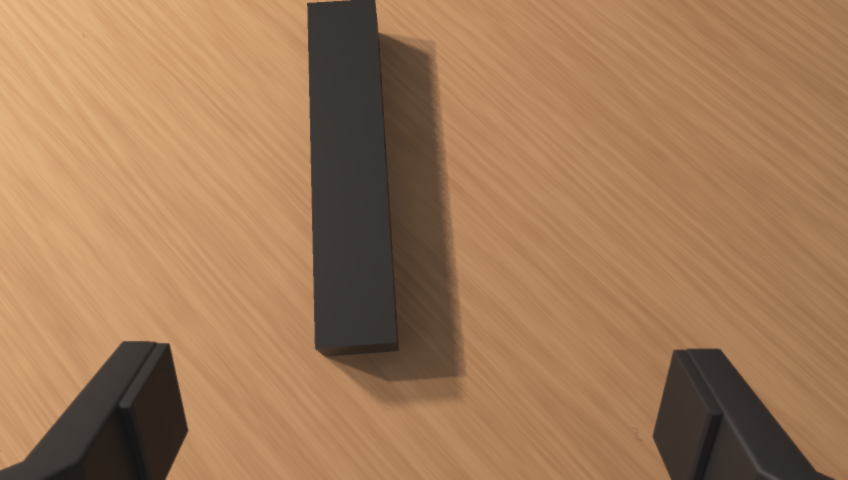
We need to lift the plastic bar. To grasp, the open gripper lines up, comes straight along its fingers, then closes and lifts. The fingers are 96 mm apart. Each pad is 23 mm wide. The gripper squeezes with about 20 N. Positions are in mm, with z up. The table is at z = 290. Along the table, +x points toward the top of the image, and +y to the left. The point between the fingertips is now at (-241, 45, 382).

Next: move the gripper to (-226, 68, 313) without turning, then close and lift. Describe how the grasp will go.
The fingers miss it, and close on air.

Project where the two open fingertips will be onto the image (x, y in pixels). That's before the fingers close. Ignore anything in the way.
(192, 355) and (500, 359)
